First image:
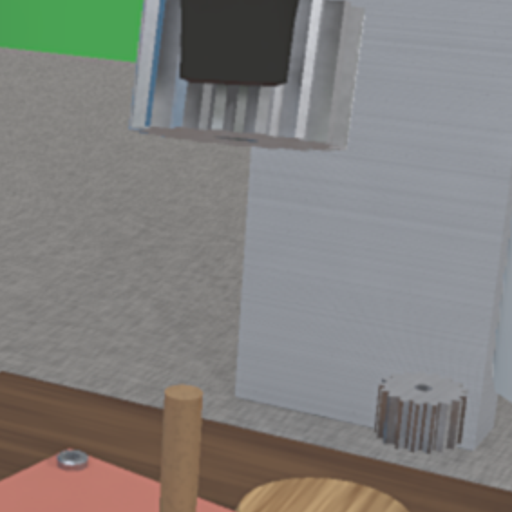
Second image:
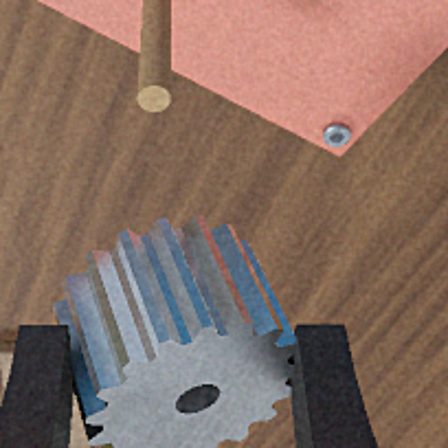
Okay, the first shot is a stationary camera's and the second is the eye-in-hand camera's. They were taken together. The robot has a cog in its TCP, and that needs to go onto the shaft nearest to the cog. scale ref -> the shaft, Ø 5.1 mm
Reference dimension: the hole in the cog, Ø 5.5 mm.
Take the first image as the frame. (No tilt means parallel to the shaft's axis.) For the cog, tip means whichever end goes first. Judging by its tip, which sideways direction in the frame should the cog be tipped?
Right

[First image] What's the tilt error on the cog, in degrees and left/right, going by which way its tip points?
4° left

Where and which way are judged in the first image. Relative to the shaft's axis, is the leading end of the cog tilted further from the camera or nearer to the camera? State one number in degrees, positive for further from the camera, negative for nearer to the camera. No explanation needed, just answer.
-18
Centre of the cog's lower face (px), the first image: (236, 139)
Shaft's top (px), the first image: (183, 392)
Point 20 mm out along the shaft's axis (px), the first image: (191, 248)
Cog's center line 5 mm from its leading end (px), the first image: (241, 98)
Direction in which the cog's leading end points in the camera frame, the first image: [-0.10, 0.99, 0.12]
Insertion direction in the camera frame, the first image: [0.02, 0.91, 0.40]
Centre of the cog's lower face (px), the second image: (155, 291)
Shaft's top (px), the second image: (154, 99)
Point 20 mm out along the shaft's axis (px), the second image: (151, 187)
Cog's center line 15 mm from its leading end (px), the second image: (193, 388)
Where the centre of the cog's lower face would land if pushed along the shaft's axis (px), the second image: (159, 123)
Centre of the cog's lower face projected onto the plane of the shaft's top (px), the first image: (220, 392)
